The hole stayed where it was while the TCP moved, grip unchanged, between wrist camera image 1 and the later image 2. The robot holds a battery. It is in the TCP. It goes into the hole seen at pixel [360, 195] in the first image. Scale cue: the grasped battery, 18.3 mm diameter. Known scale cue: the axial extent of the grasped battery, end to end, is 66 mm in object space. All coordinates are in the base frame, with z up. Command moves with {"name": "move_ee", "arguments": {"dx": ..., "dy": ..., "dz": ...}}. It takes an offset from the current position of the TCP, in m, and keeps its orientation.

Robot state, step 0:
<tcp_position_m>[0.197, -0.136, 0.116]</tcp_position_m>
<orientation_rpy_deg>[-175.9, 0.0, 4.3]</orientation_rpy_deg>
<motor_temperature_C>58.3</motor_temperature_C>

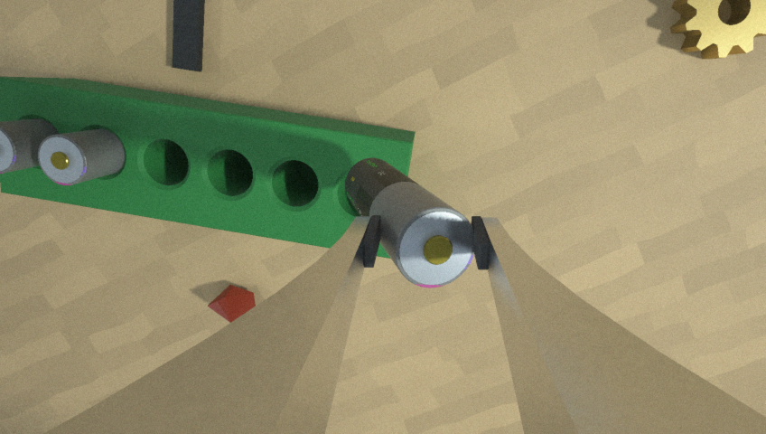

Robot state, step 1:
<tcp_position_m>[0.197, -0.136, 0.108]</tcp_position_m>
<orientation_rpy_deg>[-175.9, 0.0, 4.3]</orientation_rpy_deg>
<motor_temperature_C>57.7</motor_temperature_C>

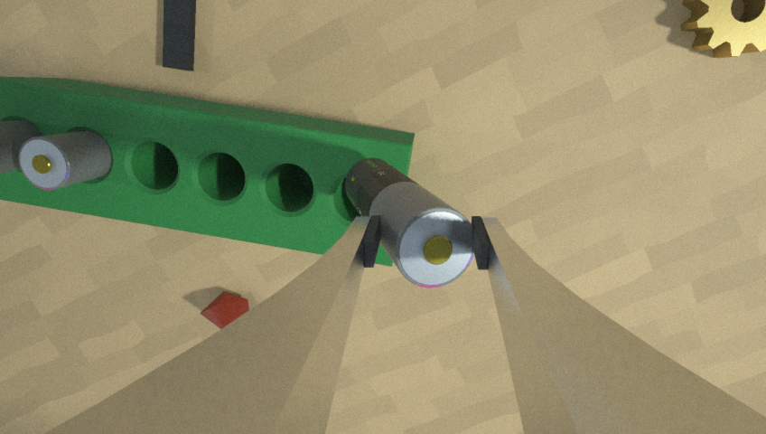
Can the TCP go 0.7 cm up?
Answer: {"name": "move_ee", "arguments": {"dx": 0.000, "dy": 0.000, "dz": 0.007}}
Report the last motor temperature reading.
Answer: 57.7 C
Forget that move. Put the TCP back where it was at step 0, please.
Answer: {"name": "move_ee", "arguments": {"dx": 0.000, "dy": 0.000, "dz": 0.008}}
